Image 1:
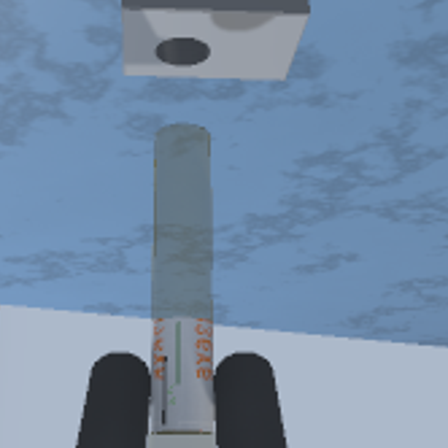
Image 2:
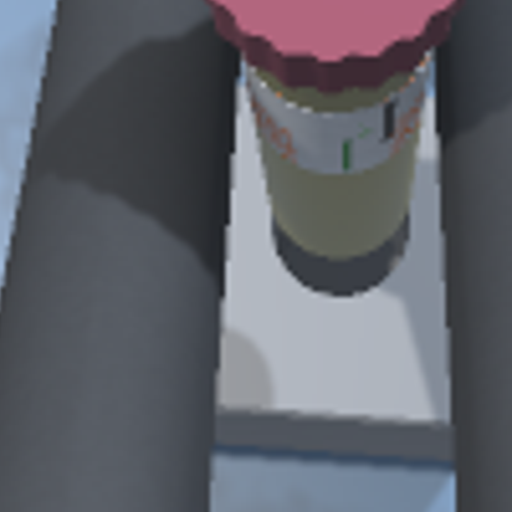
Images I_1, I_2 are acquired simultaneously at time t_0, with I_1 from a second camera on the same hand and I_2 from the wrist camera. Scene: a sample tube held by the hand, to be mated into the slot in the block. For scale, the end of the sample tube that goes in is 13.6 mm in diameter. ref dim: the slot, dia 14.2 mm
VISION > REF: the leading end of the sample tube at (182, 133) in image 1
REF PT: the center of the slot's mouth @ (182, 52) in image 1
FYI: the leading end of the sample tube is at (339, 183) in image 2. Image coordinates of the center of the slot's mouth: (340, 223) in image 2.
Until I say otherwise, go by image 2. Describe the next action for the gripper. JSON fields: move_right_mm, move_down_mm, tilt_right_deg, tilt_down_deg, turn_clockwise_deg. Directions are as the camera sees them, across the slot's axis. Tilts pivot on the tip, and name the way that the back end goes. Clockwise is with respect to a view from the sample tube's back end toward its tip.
{"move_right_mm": 0.0, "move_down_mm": 0.3, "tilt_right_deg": 0, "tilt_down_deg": 0, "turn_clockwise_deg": 0}

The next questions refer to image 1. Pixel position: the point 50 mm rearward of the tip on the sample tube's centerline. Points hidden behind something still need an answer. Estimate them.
(182, 339)

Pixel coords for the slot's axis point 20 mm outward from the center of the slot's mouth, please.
(182, 123)

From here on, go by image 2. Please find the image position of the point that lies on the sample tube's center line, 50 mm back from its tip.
(337, 72)

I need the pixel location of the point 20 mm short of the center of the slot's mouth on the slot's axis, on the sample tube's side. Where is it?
(340, 191)

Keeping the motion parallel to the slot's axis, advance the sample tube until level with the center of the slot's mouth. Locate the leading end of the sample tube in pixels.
(340, 220)

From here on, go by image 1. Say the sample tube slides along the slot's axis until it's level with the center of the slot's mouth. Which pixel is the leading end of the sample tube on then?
(182, 52)

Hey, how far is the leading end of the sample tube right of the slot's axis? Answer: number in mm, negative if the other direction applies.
0.0
